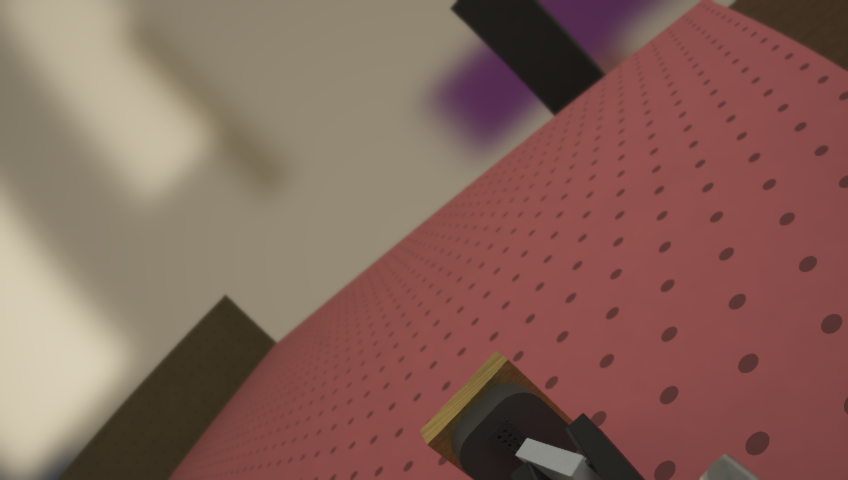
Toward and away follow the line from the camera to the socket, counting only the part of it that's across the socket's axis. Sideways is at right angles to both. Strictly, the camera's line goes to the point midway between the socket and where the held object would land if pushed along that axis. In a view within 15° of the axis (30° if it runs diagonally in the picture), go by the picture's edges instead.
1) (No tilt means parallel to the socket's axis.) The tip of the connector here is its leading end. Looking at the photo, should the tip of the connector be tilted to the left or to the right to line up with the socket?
To the right.
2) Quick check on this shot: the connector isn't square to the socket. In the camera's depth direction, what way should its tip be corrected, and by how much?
Toward the camera, 2°
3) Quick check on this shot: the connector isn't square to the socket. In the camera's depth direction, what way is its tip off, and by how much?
Away from the camera, 2°
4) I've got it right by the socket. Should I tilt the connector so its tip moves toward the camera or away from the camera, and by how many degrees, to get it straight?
Tip toward the camera, 2°
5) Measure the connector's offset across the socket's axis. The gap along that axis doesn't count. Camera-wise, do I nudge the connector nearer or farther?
nearer
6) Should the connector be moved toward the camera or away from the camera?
toward the camera
